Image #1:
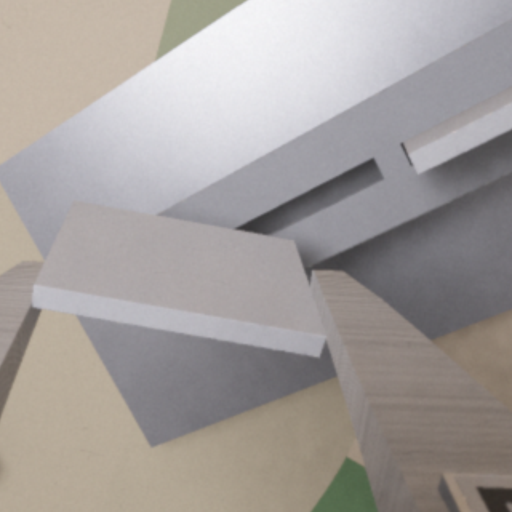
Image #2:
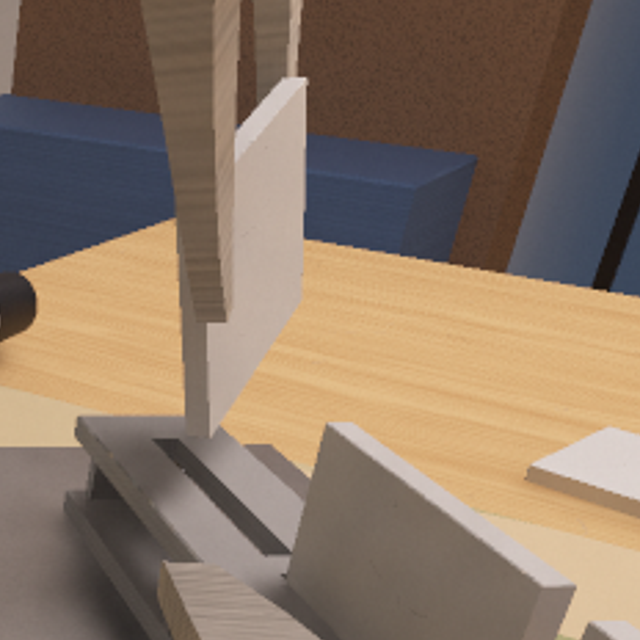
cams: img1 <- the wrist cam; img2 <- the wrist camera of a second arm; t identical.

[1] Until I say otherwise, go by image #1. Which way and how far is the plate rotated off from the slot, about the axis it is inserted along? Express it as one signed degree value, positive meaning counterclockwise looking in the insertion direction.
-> -42°
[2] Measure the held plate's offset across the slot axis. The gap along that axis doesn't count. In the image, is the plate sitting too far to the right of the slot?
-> No
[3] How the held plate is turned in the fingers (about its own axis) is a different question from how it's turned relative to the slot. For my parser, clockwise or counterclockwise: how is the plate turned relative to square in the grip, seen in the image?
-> clockwise
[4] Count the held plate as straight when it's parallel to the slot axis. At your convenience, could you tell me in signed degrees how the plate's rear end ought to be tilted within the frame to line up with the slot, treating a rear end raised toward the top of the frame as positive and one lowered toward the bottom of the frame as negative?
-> +10°
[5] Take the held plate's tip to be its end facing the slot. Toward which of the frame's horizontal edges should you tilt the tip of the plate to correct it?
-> Toward the bottom edge
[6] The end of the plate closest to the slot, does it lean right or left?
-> It leans left.
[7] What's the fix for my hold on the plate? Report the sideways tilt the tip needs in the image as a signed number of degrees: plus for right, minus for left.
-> 15°
